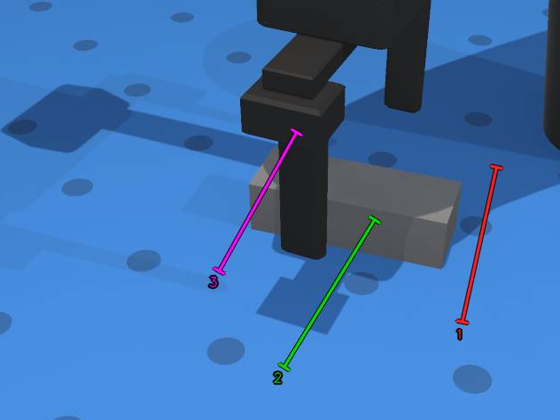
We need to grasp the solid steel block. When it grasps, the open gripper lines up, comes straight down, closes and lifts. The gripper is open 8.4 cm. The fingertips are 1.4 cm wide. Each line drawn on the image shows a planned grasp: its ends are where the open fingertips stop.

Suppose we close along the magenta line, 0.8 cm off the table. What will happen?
It's held firmly, and lifts cleanly.
